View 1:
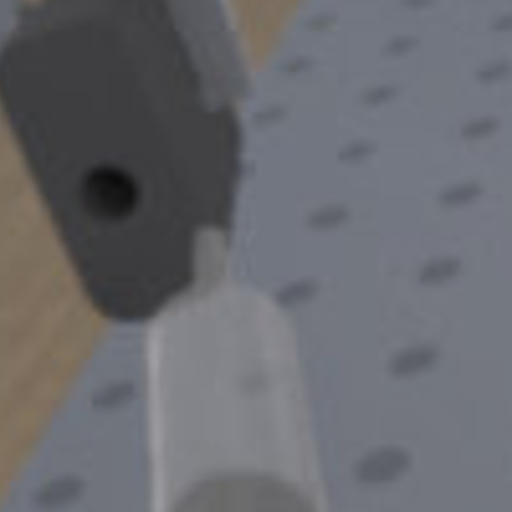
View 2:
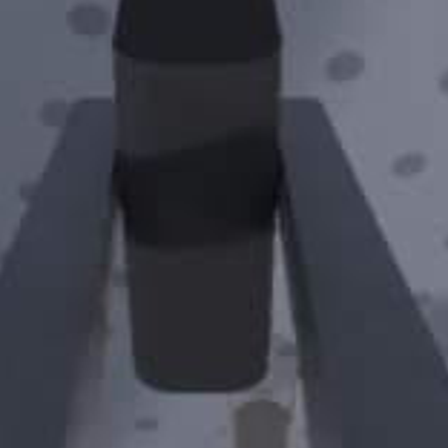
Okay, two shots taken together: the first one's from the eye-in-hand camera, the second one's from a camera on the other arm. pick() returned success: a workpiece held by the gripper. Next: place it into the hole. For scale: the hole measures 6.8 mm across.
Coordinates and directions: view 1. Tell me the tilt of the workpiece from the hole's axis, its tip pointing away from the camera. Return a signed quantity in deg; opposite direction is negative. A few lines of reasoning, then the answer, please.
Tip at (210, 238)
30 mm back along its center line: (226, 399)
If it were straight, that would be at (191, 352)
The difference has a component of 39.1 px further from the camera
At about 9.98 px/mm, that's 39.1 / 9.98 = 3.9 mm
Its back end leans asin(3.9 / 30) = 7° that way, so its tip points nearer to the camera
Answer: -7
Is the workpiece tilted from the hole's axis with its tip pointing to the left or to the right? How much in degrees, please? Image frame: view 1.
left, 8 degrees
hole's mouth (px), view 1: (109, 193)
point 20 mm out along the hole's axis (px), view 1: (85, 255)
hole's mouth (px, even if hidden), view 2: (194, 292)
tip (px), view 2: (263, 304)
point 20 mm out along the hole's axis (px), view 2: (195, 372)
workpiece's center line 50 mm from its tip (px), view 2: (261, 426)
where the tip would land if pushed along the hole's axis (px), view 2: (264, 263)
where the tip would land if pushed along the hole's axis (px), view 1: (214, 210)
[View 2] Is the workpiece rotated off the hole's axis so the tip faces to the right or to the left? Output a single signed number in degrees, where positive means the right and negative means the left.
-1
